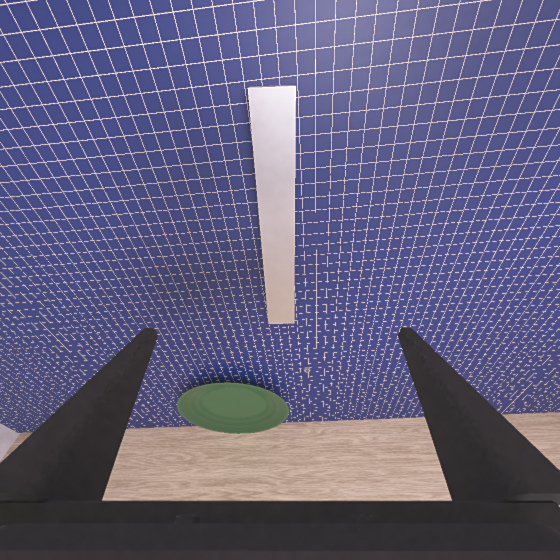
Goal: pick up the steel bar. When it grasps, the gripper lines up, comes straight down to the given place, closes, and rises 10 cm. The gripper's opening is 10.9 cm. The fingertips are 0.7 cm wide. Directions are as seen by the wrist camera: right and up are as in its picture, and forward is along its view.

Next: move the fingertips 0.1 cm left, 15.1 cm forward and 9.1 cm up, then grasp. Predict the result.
It swings in the fingers, since they grip too far from its center of mass.

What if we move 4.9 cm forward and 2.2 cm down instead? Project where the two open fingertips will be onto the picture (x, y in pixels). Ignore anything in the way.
(193, 351) and (363, 350)

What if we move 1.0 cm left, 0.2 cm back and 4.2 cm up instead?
(130, 238) and (377, 237)

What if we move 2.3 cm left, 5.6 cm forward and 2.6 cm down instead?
(161, 354) and (325, 354)

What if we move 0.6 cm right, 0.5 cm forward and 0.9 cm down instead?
(174, 349) and (407, 349)

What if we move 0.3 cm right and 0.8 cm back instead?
(153, 335) and (414, 335)

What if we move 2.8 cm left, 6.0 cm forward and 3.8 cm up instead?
(157, 258) and (317, 258)

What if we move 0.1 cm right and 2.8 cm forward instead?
(181, 321) and (377, 321)

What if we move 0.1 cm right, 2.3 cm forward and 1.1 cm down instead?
(178, 344) and (380, 344)
